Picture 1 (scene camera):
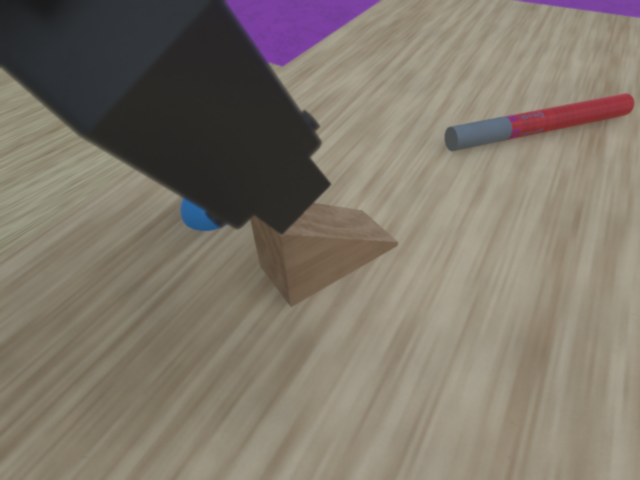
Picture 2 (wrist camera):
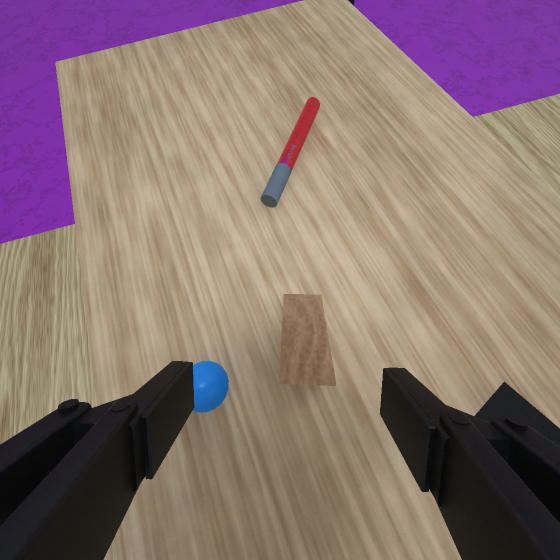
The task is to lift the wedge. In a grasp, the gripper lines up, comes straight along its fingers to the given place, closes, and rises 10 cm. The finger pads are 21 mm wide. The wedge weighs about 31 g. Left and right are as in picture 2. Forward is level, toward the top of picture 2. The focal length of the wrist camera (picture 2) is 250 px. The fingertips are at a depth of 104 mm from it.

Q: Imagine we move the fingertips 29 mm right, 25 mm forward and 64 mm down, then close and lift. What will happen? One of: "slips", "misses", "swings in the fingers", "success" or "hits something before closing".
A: success

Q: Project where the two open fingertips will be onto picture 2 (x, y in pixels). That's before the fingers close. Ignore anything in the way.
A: [271, 345] and [385, 348]
